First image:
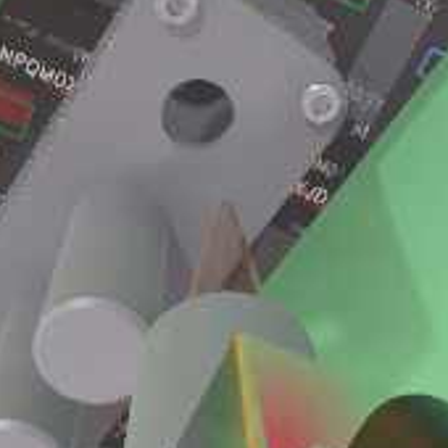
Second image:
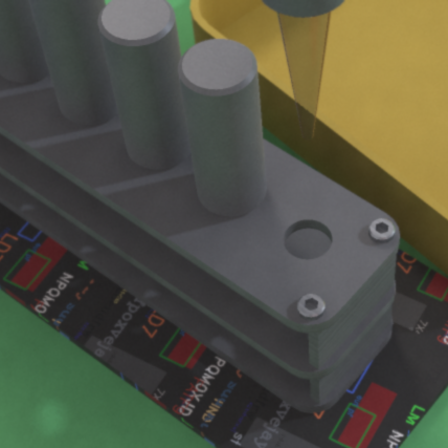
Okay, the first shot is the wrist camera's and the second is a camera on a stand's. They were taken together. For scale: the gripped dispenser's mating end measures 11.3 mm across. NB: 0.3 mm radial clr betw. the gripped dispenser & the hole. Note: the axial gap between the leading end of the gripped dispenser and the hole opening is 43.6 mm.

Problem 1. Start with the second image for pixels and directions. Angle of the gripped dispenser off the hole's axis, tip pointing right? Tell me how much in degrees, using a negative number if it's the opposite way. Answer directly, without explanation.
0

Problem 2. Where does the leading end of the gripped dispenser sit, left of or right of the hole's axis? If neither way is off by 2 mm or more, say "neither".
neither

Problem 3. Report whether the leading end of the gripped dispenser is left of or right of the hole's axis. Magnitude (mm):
right, 0.7 mm

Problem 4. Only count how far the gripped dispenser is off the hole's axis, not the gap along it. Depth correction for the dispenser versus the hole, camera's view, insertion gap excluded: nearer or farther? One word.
farther

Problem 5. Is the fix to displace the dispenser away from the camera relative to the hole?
Yes

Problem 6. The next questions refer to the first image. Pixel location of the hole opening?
(197, 115)

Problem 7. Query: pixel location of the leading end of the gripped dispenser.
(225, 208)

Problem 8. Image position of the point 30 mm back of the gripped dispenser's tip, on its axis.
(226, 316)

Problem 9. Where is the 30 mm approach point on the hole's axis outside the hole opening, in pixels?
(193, 180)

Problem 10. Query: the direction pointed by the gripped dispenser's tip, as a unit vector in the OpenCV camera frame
[0.05, -0.53, 0.85]

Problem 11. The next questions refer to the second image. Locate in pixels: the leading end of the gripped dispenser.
(307, 136)

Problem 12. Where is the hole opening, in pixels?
(307, 239)

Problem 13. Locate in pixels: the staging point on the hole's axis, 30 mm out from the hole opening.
(305, 160)

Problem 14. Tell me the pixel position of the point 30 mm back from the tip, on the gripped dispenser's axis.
(304, 31)

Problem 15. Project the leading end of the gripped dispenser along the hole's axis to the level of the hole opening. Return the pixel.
(311, 254)

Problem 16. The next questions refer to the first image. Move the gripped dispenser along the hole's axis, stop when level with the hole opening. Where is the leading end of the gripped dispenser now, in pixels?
(225, 108)

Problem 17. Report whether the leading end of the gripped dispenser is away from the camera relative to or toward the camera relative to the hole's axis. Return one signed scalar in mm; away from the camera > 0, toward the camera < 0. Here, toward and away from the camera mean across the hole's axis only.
-1.3

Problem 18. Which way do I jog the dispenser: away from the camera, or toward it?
away
